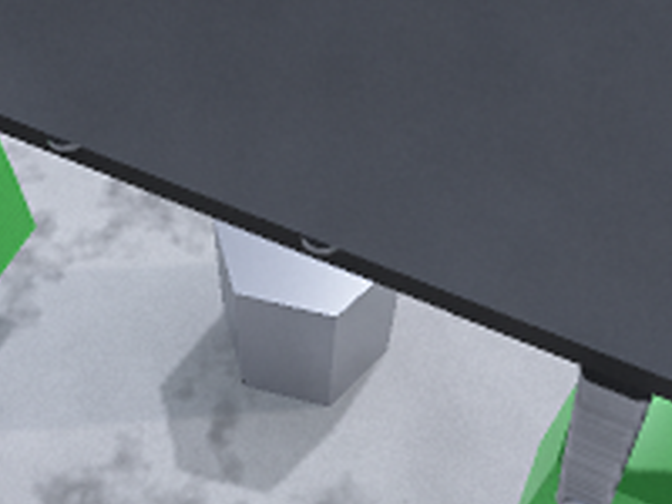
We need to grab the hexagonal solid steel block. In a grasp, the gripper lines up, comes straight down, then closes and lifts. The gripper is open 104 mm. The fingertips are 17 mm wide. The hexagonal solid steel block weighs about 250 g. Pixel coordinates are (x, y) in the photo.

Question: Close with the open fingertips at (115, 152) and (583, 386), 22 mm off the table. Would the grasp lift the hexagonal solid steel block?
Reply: Yes.
